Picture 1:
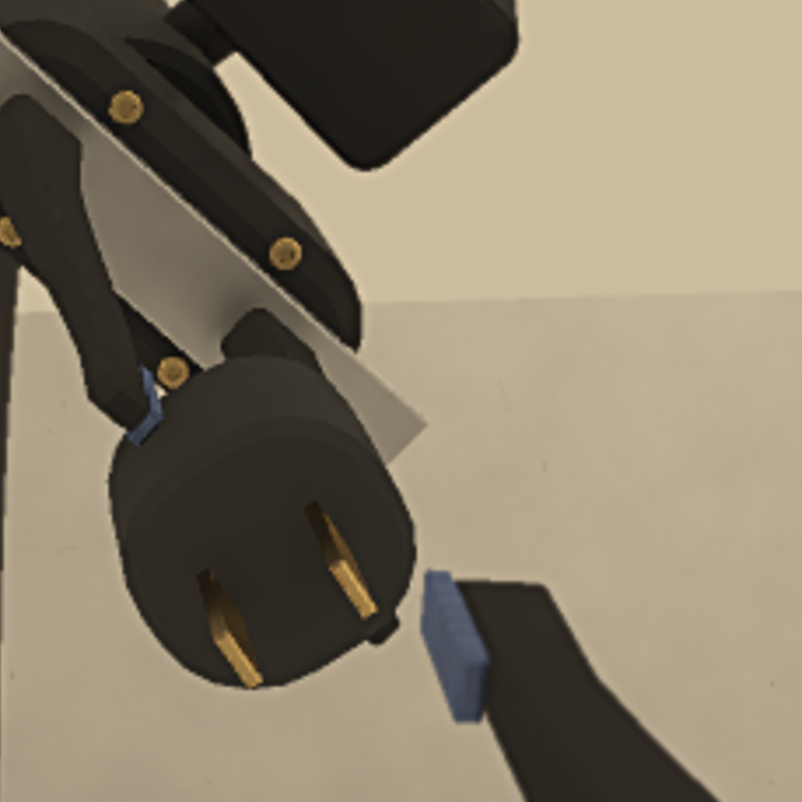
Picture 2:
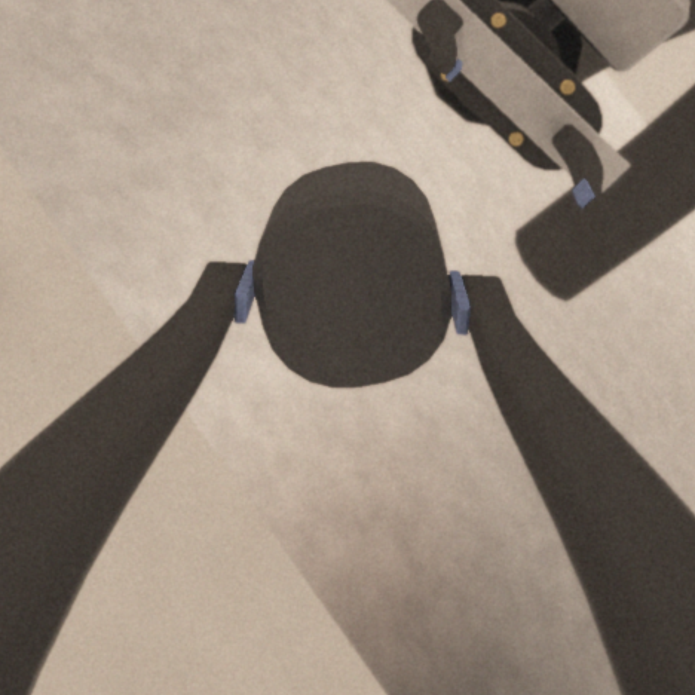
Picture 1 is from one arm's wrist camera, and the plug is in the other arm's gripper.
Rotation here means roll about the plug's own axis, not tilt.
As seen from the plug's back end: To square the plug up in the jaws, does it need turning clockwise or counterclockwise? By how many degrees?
14 degrees clockwise
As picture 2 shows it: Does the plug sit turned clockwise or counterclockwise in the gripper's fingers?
Counterclockwise
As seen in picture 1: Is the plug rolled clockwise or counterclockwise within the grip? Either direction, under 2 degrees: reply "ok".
Clockwise
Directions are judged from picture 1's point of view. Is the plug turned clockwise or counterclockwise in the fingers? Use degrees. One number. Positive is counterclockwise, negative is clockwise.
-14
